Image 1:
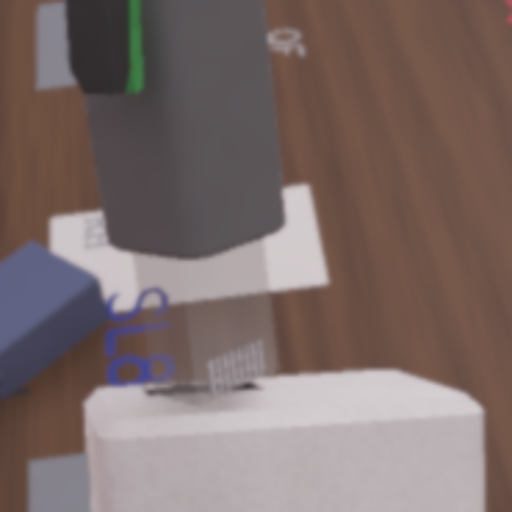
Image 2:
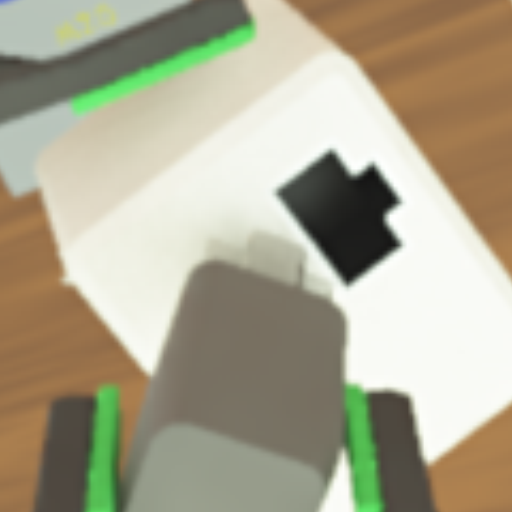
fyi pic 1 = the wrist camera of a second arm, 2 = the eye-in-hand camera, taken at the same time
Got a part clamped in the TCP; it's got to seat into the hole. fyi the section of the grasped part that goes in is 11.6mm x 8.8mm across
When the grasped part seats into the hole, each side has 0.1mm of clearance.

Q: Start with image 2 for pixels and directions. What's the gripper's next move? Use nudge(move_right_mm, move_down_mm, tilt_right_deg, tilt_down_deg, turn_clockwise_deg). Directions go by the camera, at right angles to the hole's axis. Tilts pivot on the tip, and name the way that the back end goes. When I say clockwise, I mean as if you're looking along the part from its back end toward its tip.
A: nudge(7.5, -5.8, 14, -2, 35)

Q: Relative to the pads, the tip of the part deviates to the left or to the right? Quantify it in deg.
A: right, 5°

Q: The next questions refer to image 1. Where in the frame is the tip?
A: [216, 382]

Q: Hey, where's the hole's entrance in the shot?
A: [202, 389]

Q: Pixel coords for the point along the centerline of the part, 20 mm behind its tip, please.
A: [191, 187]

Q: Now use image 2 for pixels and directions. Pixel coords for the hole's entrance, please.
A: [339, 218]

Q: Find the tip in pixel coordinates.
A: [259, 290]

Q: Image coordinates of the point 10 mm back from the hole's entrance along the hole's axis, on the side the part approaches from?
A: [364, 249]

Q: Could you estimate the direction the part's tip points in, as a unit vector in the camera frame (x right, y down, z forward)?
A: [0.05, -0.36, 0.93]

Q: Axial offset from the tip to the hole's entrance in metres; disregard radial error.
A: 0.0017 m

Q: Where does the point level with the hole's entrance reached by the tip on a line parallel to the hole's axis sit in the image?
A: [256, 285]

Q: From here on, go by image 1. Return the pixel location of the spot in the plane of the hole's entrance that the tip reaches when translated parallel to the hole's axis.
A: [217, 398]

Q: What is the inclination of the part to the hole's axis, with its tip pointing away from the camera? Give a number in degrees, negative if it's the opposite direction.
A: 13

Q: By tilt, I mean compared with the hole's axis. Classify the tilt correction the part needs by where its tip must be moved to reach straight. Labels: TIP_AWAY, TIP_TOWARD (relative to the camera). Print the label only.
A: TIP_TOWARD

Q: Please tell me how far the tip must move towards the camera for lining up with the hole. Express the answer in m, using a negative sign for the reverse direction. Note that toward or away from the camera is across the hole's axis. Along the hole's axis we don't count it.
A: -0.0093

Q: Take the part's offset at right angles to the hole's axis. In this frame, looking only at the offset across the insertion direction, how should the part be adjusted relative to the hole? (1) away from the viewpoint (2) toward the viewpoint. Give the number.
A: 1
